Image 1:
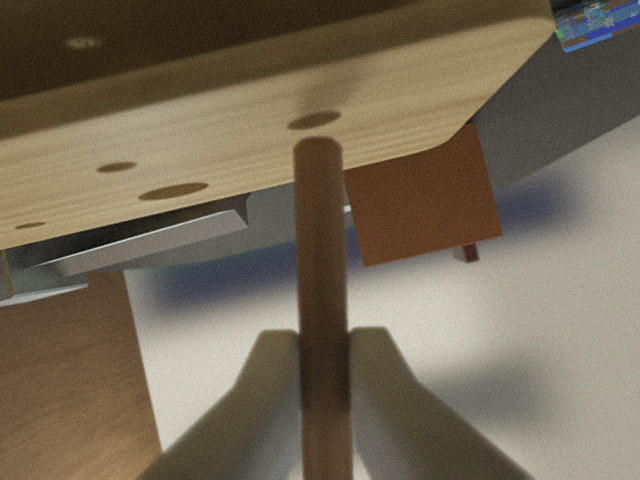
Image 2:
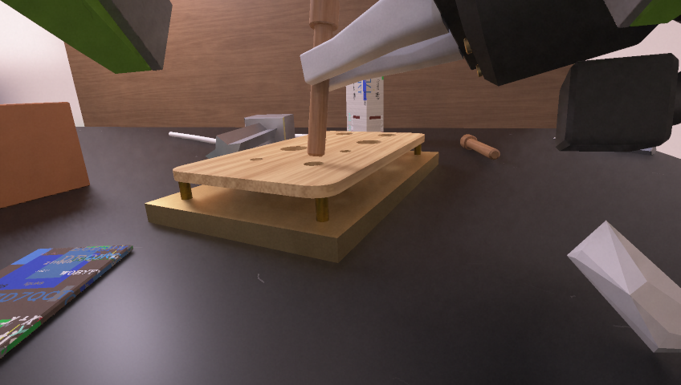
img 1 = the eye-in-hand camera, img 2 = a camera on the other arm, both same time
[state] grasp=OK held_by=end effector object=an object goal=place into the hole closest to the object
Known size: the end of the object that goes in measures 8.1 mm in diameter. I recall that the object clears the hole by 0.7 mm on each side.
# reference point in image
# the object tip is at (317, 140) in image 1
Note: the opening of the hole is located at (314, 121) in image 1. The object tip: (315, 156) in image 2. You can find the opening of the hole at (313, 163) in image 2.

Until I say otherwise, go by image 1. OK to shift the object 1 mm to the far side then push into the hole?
No. Tilt the object's back end 11° right, pivoting on its leading end. Then make that move, and push it straight in.
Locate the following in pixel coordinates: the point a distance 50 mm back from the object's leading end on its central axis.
(327, 450)
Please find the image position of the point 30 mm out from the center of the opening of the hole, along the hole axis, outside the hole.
(355, 297)
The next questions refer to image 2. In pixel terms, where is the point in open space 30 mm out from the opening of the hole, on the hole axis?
(310, 96)
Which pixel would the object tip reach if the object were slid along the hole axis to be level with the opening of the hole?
(316, 163)
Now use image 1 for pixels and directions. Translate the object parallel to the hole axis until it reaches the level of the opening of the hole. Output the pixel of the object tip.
(312, 119)
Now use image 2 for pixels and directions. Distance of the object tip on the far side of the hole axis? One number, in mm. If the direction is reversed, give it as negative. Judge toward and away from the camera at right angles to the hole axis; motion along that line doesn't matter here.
0
